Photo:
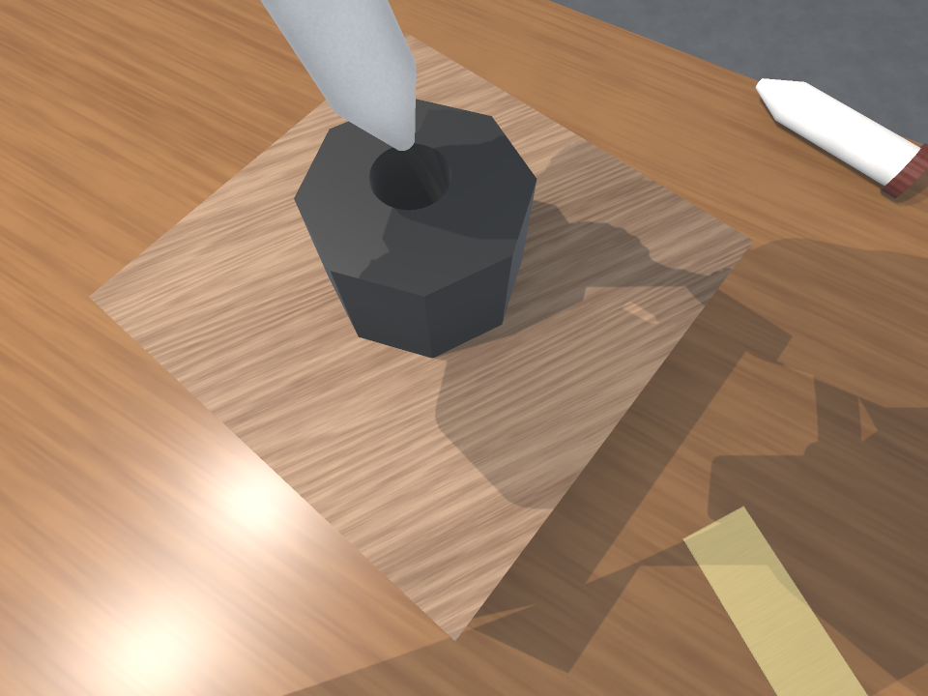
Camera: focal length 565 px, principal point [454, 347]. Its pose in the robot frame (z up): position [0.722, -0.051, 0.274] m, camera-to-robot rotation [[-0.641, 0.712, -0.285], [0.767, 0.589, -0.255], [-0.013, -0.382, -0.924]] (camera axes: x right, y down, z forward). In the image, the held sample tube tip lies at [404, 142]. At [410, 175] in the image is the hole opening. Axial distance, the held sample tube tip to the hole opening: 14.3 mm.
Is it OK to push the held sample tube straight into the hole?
Not yet. Swing the held sample tube's tail end 17° right and 4° toward the camera, pivoting on its tip. Then slide it straight in.
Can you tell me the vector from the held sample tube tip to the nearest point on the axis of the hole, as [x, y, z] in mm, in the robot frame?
[-0.2, 0.2, 0.0]
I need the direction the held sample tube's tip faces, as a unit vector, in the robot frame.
[-0.17, 0.25, -0.95]
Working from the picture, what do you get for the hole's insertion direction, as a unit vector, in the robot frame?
[0.00, 0.00, -1.00]
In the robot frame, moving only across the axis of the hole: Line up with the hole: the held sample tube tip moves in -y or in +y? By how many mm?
0.2 mm +y
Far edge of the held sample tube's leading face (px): [404, 134]
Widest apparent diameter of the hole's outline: 82 px
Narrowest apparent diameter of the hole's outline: 66 px
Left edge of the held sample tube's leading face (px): [395, 146]
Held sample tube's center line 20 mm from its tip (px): [374, 86]
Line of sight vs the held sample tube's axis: 49°
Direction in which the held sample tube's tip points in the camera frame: [0.31, 0.39, 0.87]
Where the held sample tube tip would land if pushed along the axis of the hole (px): [409, 176]
